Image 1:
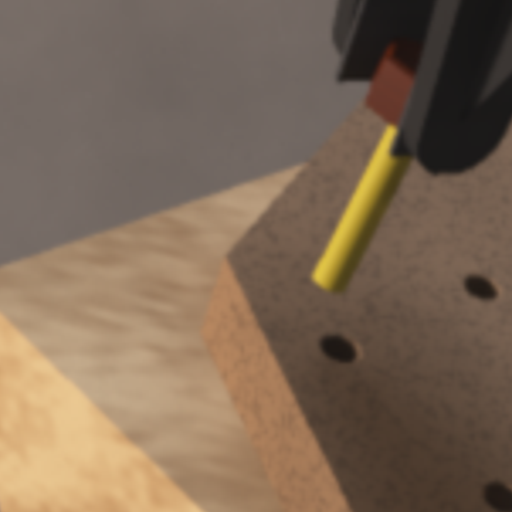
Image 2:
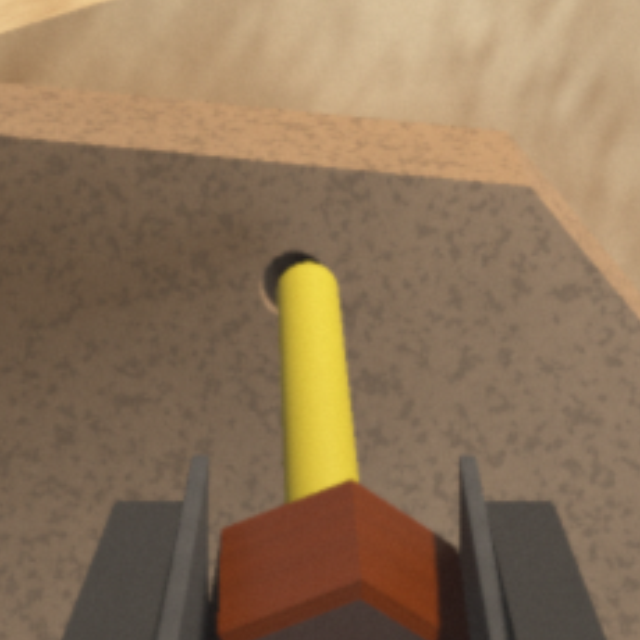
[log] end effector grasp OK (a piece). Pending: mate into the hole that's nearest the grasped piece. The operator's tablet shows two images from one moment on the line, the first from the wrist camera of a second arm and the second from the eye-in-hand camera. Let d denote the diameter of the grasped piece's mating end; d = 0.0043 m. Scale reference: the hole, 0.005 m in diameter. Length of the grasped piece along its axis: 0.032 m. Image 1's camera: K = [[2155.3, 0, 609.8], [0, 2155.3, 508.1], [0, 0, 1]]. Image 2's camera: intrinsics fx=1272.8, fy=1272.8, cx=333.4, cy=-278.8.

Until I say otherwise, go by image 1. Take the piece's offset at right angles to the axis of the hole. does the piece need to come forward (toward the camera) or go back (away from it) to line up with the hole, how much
back, 1.7 mm
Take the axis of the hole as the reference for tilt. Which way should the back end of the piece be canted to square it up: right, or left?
It should be canted left.
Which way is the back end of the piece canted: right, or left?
It's canted right.
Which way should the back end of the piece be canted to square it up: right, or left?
It should be canted left.
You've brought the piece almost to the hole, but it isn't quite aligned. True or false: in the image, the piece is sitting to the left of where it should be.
True
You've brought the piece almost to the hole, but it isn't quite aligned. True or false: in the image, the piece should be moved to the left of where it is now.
False
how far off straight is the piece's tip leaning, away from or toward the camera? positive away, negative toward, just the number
-10°
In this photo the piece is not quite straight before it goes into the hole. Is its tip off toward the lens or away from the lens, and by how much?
Toward the lens, 10°
